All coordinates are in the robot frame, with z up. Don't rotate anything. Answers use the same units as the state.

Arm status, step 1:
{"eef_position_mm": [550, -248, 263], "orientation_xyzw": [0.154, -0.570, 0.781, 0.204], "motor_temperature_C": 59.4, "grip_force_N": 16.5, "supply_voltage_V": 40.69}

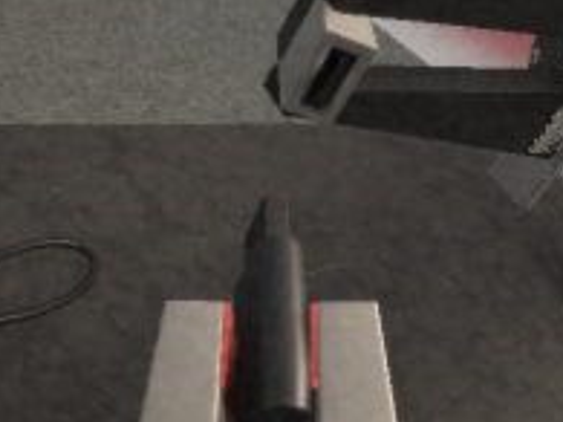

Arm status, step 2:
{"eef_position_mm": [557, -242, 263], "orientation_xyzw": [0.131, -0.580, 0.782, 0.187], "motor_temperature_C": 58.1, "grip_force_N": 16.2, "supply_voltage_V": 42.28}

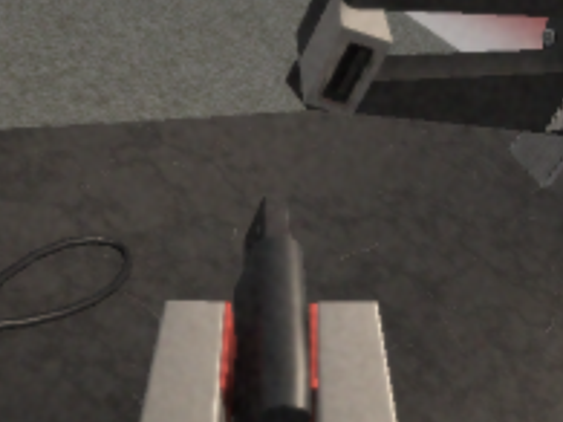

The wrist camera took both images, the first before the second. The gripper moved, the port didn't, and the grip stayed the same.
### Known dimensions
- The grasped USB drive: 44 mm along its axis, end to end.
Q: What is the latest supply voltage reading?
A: 42.28 V

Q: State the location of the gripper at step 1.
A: [550, -248, 263]
